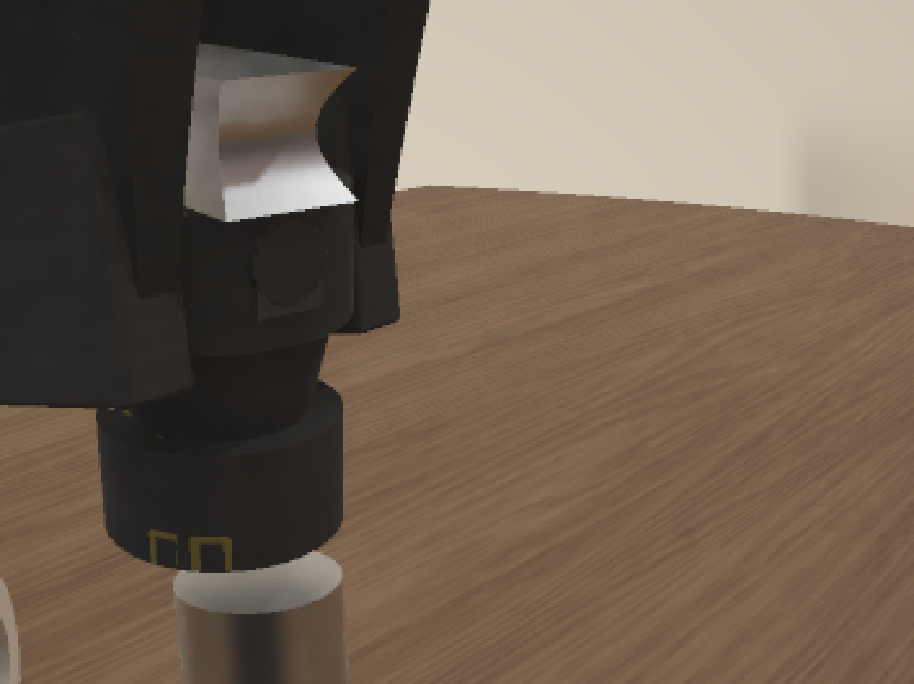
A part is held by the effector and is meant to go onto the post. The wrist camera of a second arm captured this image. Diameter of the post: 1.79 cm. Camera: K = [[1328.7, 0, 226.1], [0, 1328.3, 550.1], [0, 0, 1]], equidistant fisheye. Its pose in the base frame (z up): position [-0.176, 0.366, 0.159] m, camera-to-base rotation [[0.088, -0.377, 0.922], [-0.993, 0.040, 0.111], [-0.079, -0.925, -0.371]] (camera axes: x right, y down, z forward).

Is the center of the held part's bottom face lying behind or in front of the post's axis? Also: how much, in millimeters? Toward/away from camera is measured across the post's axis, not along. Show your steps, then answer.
Lower end at (224, 516), post at (257, 578)
Gap along the axis ≈ 6.3 mm
Pushed straight on, it lands at (228, 571)
Its miss has a component of 8.3 px away from the viewer
Scale that way ≈ 3.68 px/mm
Offset = 8.3 / 3.68 = 2.3 mm
So: behind, 2.3 mm

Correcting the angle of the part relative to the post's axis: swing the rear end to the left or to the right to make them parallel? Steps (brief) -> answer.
Lower end at (224, 516)
30 mm back along its center line: (212, 237)
If it were straight, that would be at (199, 231)
The difference has a component of 12.5 px to the right
At about 10.31 px/mm, that's 12.5 / 10.31 = 1.2 mm
Its rear end leans asin(1.2 / 30) = 2° that way, so its lower end points to the left
So: left

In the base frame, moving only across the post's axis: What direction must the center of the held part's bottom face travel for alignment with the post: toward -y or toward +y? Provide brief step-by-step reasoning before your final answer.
Move to the right ≈ 2.9 mm, along [0.11, -0.99, 0.00]
Move away from the viewer ≈ -2.3 mm, along [0.99, 0.11, 0.00]
y: 2.9 × -0.99 + -2.3 × 0.11 = -3.1 mm
So: -y

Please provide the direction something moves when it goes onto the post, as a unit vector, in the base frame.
[0.00, 0.00, -1.00]

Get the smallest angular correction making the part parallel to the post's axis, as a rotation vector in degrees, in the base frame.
[-3, 6, 0]

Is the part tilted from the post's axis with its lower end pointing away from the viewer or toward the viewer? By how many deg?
away, 6 degrees

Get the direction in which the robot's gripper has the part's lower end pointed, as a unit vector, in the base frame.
[0.10, 0.05, -0.99]
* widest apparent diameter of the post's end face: 170 px
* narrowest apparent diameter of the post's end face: 67 px
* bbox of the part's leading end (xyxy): [105, 467, 343, 574]
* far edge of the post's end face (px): (253, 546)
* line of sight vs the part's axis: 64 degrees
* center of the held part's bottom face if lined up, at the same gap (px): (253, 522)
